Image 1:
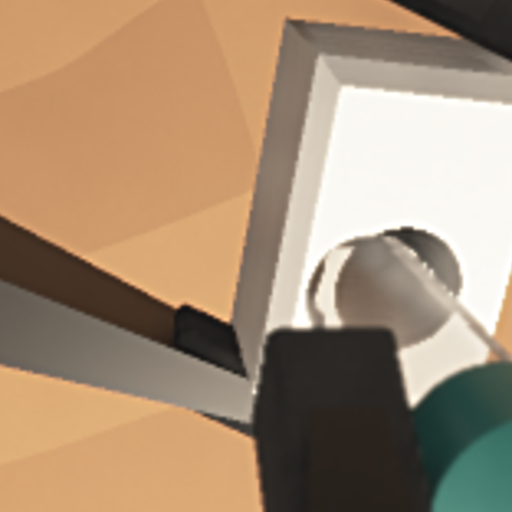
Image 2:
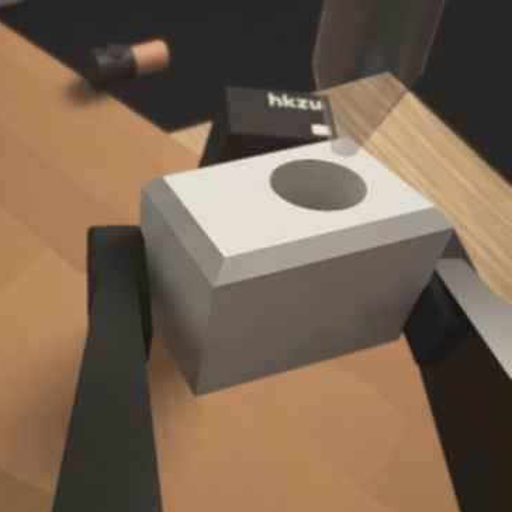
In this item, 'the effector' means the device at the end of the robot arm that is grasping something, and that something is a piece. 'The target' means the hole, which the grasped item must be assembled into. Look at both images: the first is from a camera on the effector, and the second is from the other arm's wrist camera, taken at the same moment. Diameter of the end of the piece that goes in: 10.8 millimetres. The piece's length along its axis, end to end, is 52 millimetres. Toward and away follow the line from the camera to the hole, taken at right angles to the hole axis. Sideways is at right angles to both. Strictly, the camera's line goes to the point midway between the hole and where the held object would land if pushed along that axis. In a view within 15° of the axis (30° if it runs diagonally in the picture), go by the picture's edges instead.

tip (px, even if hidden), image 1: (339, 261)
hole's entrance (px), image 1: (398, 289)
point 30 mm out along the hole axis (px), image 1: (472, 401)
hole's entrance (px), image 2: (317, 183)
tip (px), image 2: (344, 151)
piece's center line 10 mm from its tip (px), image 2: (367, 62)
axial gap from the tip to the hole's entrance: 11.4 mm
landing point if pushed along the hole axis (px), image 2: (319, 230)
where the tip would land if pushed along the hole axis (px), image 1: (319, 226)
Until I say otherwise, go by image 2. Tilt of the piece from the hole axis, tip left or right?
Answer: right
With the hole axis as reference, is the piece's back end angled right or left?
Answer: left
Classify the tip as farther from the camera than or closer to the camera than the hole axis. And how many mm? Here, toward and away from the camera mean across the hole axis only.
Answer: 10.8 mm closer
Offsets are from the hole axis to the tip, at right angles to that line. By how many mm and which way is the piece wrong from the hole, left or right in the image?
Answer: 2.0 mm right
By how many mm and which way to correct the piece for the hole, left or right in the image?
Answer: 2.0 mm left
